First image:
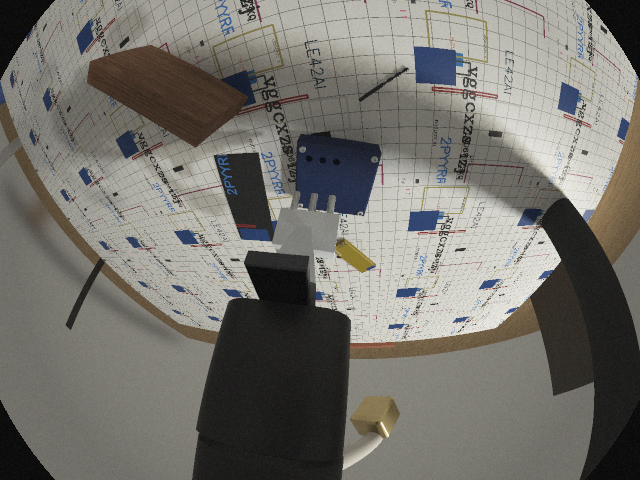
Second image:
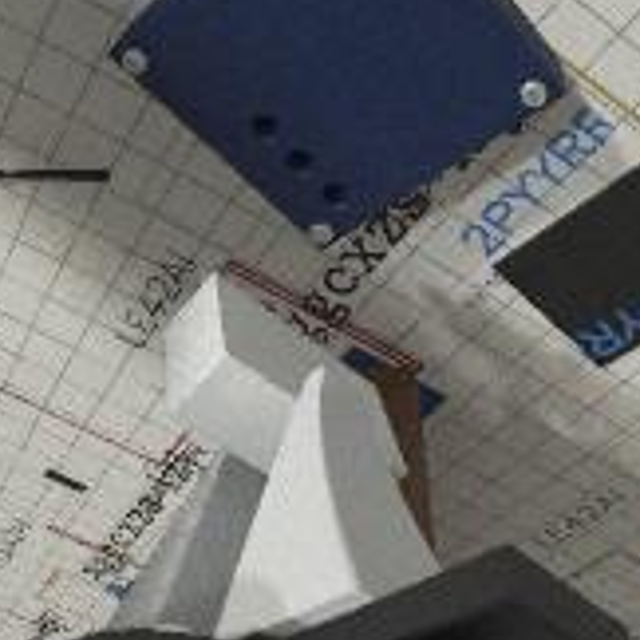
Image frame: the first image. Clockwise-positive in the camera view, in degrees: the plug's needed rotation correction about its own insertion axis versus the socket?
4°
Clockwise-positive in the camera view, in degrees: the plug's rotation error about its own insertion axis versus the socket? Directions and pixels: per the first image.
-4°
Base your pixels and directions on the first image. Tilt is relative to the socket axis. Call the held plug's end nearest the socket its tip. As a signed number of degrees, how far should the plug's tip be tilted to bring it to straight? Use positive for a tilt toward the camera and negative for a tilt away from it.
-20°
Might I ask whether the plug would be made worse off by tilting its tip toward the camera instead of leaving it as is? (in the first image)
Yes
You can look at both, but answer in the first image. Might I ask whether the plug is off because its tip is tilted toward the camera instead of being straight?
Yes
